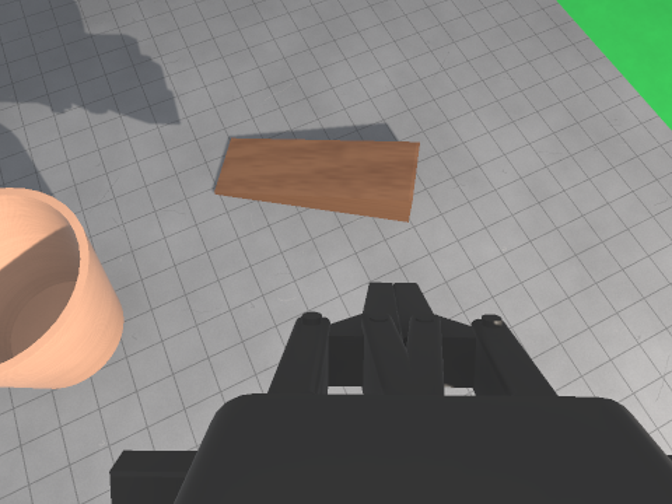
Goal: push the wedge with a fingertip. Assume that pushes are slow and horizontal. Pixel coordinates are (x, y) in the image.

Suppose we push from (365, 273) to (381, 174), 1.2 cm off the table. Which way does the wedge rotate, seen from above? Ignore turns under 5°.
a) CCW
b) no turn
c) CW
a
